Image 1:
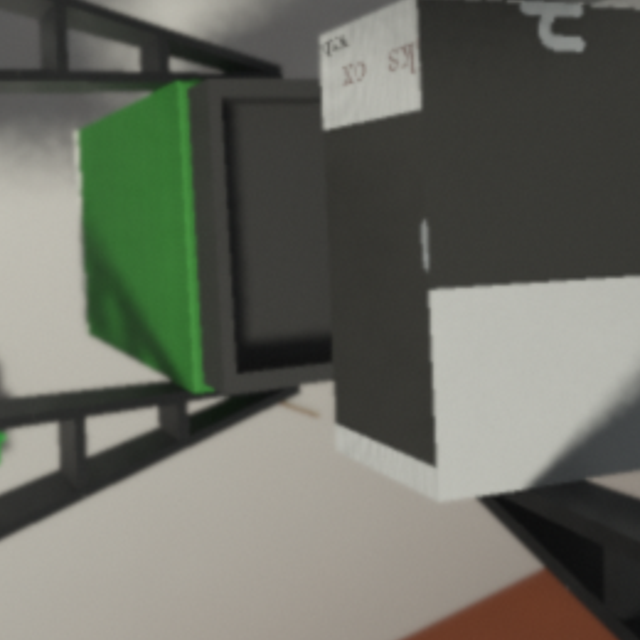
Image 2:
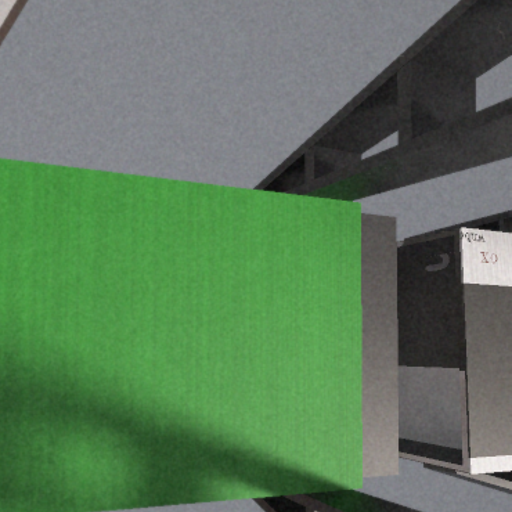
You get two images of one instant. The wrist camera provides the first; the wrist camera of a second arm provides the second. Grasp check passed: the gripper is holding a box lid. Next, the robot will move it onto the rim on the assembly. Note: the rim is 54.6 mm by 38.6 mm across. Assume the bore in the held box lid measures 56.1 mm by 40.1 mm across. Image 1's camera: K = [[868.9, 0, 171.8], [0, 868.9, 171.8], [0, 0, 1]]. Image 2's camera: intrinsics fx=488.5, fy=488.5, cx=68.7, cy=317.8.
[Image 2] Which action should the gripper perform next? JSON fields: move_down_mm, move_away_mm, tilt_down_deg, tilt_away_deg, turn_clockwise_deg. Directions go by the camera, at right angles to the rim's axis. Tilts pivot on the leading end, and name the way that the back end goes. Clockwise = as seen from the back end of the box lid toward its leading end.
{"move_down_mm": -1.2, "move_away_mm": -8.4, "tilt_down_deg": 0, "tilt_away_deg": 0, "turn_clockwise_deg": -1}
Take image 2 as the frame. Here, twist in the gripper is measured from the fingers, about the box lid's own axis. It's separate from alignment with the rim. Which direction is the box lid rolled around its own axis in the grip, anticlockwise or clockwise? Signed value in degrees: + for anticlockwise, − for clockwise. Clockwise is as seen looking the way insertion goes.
3
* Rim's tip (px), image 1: (316, 229)
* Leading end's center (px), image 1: (454, 235)
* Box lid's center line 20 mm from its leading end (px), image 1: (550, 237)
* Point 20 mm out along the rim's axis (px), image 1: (375, 230)
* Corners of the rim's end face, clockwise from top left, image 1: (207, 79), (399, 78), (418, 370), (224, 395)
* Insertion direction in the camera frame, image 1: [-0.31, 0.06, 0.95]
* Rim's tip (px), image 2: (325, 343)
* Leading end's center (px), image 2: (384, 348)
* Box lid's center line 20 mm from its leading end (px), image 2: (436, 349)
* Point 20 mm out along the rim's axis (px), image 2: (387, 344)
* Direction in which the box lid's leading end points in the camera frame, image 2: [-0.96, -0.03, -0.29]
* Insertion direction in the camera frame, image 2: [-0.96, -0.03, -0.29]
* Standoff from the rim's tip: 28.6 mm
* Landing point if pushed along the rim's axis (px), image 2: (300, 347)
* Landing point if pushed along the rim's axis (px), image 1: (357, 233)
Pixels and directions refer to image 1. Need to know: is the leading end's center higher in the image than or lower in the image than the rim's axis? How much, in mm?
Lower, 0.6 mm
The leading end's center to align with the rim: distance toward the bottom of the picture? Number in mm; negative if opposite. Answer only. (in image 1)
-0.6
